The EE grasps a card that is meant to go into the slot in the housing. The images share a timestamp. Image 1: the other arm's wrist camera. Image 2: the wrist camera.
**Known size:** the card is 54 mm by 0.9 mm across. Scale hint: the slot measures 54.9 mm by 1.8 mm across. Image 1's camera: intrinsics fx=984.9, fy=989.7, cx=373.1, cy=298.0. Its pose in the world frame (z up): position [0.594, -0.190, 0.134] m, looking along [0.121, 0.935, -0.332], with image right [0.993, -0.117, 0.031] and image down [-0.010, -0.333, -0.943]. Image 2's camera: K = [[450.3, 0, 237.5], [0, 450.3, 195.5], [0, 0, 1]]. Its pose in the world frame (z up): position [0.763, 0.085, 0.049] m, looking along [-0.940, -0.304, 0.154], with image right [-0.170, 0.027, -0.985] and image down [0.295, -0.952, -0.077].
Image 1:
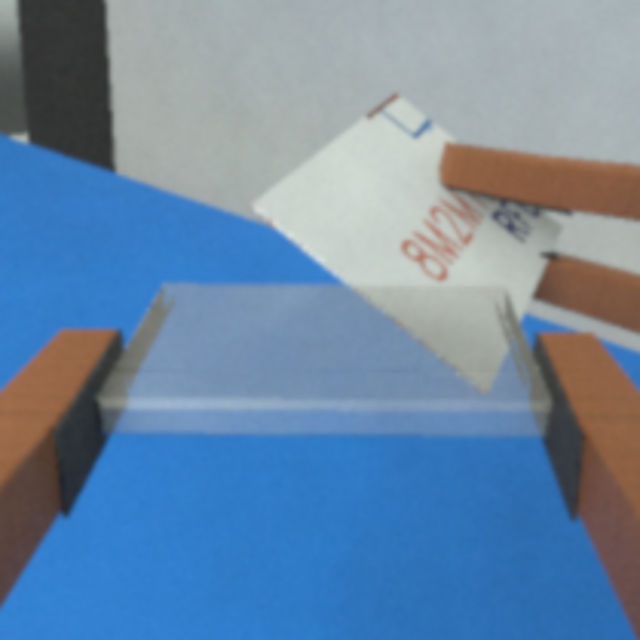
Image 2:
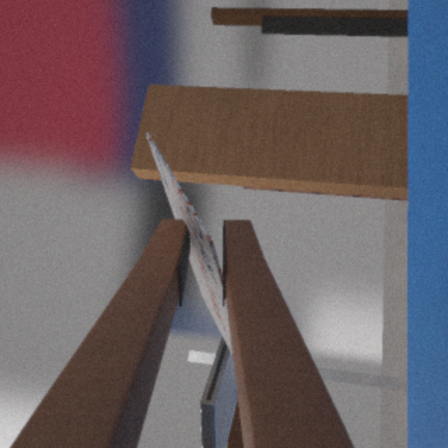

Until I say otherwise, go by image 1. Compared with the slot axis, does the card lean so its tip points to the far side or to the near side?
Far side

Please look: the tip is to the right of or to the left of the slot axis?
Right

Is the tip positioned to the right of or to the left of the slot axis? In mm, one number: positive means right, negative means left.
6

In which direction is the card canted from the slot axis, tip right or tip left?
Left

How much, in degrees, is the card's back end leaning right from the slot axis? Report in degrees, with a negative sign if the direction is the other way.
19

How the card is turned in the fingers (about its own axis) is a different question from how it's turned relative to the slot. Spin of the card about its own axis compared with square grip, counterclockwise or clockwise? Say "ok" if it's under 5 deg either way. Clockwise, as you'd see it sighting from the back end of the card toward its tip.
Counterclockwise

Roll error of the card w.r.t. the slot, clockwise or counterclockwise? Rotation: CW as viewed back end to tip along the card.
Counterclockwise

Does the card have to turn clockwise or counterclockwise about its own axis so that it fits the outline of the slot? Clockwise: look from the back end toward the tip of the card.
Clockwise

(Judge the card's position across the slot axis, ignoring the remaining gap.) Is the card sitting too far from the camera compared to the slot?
Yes
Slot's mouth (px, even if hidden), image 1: [334, 299]
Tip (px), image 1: [368, 300]
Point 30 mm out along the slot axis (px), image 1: [339, 249]
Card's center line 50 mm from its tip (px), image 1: [441, 207]
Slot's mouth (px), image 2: [224, 347]
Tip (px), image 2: [227, 344]
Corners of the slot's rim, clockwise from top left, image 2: [235, 306], [239, 307], [211, 399], [206, 398]
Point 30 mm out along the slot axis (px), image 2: [224, 286]
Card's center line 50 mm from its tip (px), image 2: [201, 263]
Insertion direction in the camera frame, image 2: [-0.01, 0.91, 0.40]
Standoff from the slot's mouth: 7 mm
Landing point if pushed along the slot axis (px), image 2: [227, 358]
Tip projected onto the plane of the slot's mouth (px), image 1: [368, 314]
